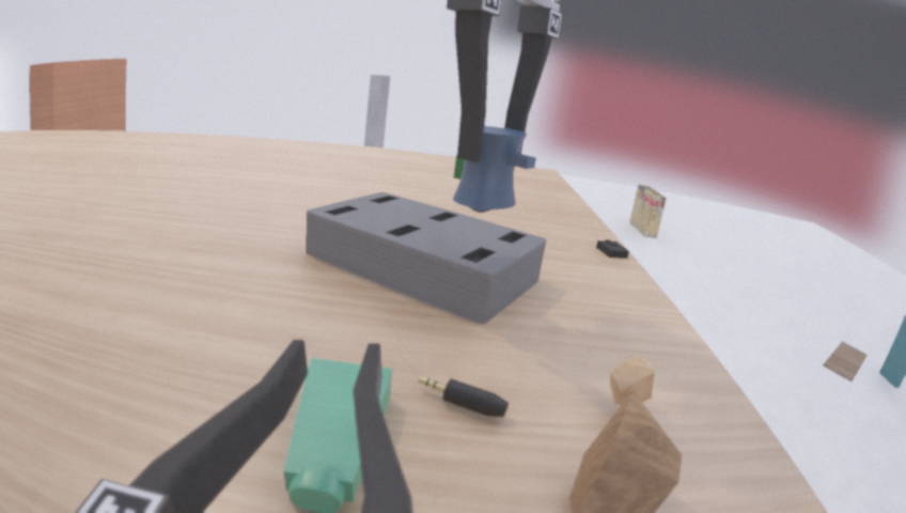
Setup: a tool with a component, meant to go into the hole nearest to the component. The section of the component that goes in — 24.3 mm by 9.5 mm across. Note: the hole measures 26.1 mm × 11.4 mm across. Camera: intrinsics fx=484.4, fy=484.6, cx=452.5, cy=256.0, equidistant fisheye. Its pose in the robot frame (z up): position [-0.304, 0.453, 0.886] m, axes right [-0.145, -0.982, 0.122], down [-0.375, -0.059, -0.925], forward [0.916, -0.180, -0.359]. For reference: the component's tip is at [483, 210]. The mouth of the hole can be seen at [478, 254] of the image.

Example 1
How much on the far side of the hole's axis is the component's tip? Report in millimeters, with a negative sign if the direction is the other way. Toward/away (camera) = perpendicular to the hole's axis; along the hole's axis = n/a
-2

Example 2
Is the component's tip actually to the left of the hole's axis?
Yes

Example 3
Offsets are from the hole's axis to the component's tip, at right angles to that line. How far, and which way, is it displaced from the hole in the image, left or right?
1 mm left

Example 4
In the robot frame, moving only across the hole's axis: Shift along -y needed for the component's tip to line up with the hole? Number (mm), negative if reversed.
2

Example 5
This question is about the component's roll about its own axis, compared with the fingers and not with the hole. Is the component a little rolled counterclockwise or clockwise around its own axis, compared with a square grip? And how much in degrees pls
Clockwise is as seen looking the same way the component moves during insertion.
0°

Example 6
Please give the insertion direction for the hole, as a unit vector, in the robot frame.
[0.00, 0.00, -1.00]

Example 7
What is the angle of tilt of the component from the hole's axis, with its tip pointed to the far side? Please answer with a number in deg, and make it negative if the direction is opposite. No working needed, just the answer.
0

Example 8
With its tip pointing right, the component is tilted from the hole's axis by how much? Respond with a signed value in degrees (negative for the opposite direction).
0

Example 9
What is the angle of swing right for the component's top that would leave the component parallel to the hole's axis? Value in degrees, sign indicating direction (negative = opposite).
0

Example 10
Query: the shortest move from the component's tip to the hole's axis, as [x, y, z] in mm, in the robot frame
[1.5, -1.7, 0.0]

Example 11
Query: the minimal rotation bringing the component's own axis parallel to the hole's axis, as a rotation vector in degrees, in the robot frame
[0, 0, 0]

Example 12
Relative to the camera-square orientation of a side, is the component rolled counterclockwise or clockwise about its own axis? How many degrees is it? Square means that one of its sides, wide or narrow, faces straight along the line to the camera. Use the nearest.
Clockwise, 30°

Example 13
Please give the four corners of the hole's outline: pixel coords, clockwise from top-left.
[459, 257], [480, 247], [496, 252], [476, 263]

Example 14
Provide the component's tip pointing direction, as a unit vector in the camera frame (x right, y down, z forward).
[-0.12, 0.93, 0.36]

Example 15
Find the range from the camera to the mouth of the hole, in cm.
29.0 cm

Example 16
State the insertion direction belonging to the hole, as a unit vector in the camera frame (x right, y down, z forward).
[-0.12, 0.93, 0.36]

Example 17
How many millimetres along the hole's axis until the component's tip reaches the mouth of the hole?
28 mm

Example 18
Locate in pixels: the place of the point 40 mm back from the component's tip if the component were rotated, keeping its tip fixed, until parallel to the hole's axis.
[493, 142]

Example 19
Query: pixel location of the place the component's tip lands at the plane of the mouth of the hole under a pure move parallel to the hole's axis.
[476, 255]

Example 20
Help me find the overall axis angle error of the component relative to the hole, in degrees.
0°
